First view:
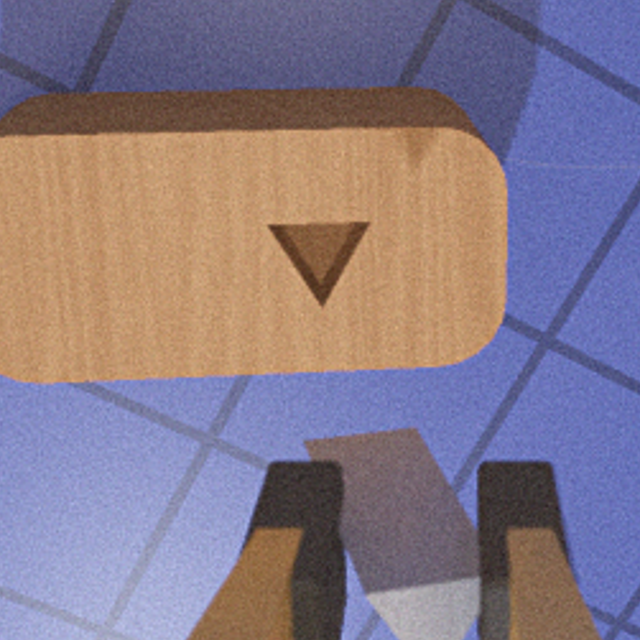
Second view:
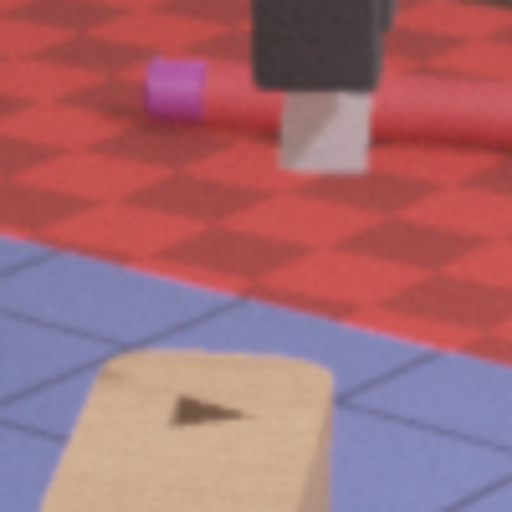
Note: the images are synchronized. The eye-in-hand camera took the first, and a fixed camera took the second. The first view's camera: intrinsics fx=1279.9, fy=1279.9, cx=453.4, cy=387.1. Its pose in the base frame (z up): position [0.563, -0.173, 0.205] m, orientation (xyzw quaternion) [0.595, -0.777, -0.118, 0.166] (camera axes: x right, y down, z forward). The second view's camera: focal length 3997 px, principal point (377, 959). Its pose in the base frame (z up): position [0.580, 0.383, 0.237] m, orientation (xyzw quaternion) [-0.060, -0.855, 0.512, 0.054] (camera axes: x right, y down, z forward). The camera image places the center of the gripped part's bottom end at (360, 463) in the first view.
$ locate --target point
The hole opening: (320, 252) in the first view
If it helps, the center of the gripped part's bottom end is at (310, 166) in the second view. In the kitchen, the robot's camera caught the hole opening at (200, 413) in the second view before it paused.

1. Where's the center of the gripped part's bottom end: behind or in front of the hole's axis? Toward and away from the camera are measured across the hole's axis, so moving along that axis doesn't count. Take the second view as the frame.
Behind

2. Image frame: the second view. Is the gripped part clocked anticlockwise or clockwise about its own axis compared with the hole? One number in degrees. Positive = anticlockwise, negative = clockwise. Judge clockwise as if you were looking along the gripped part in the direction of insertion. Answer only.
0

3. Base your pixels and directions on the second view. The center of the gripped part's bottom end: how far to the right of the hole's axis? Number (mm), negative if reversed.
15.2

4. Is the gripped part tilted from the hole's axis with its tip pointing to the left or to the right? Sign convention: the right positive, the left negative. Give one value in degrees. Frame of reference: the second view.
-3

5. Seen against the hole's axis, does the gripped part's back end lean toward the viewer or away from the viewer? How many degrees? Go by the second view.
9° away
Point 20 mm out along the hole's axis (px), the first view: (323, 298)
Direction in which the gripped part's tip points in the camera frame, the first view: [-0.28, -0.40, 0.87]
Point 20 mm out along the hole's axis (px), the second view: (201, 280)
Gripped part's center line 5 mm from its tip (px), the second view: (313, 130)
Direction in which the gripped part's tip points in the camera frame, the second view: [-0.08, 0.94, 0.32]
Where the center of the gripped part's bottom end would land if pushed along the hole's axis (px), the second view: (304, 411)
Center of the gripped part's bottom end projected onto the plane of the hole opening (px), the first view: (347, 351)

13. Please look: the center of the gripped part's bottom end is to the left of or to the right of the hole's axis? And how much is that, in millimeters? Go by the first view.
2.4 mm right

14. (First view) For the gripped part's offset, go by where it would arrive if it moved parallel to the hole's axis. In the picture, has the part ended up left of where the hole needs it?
No
